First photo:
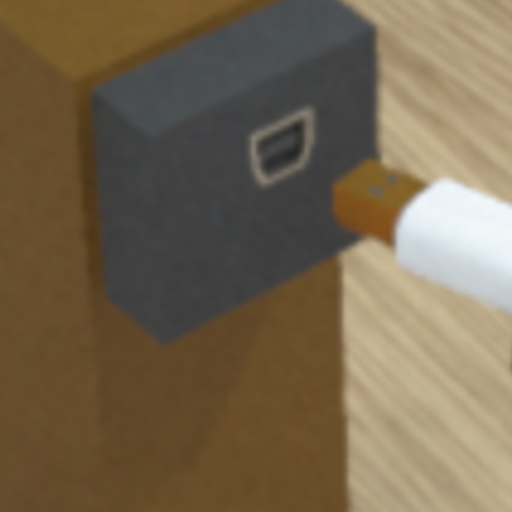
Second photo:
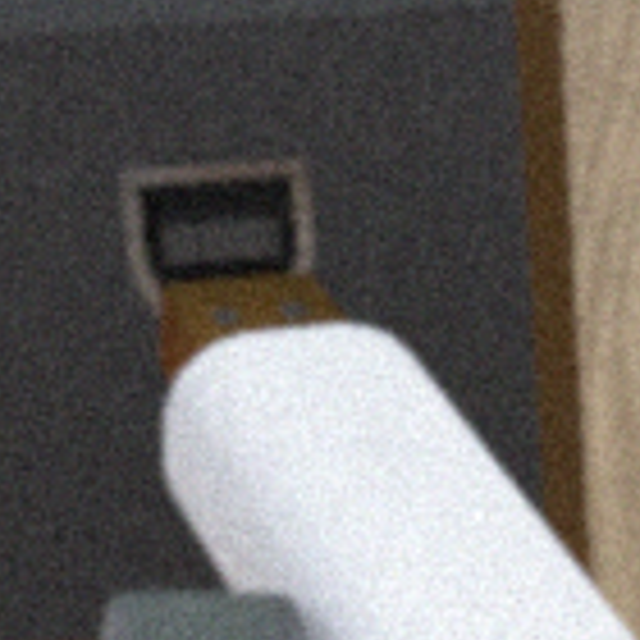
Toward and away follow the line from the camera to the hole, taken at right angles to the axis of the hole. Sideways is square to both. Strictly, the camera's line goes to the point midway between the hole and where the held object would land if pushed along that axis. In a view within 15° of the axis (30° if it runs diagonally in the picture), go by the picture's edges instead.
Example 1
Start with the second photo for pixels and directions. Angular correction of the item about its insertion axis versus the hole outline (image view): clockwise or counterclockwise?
counterclockwise
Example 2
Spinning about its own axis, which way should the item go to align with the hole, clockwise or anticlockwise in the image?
It should go anticlockwise.
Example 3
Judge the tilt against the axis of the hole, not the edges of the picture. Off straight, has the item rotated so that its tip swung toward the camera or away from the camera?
Away from the camera
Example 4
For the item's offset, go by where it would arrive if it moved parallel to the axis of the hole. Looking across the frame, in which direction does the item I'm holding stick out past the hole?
To the right.
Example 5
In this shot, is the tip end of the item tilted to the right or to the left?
It's tilted to the left.
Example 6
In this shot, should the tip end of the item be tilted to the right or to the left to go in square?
It should be tilted to the right.
